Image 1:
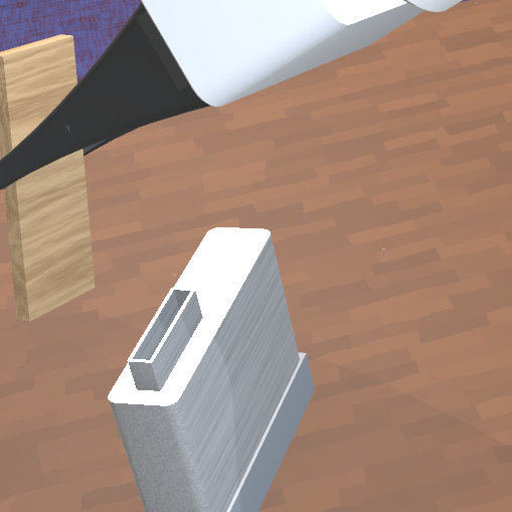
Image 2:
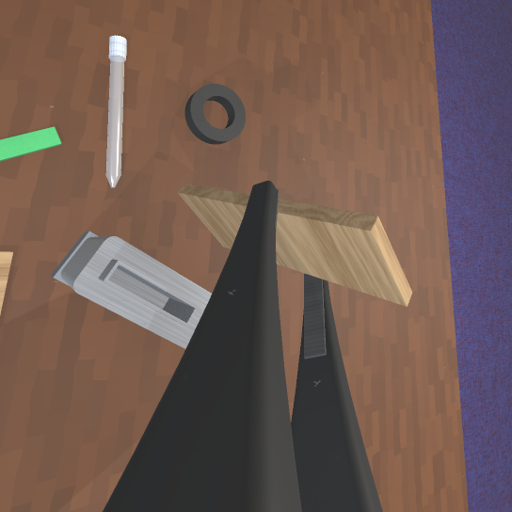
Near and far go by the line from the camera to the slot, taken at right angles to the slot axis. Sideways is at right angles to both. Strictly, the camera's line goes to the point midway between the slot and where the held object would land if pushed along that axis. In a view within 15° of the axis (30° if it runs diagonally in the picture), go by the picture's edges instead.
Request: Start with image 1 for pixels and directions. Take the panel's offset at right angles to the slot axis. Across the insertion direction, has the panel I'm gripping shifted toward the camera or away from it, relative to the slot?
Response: It has shifted away from the camera.

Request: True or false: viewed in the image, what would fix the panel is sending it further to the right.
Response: True

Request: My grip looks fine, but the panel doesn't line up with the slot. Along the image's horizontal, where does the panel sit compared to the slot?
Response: To the left of it.

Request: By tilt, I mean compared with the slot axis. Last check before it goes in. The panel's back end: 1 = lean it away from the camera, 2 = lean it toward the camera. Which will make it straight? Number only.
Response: 2

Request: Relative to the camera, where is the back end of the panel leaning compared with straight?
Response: Away from the camera

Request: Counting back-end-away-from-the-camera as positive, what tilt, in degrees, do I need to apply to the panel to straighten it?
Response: -14 degrees

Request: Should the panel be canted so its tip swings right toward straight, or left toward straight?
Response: Right

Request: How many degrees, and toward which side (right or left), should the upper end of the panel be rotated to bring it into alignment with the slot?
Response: 11° to the left

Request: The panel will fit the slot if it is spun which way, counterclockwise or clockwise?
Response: counterclockwise

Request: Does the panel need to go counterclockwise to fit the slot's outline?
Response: Yes
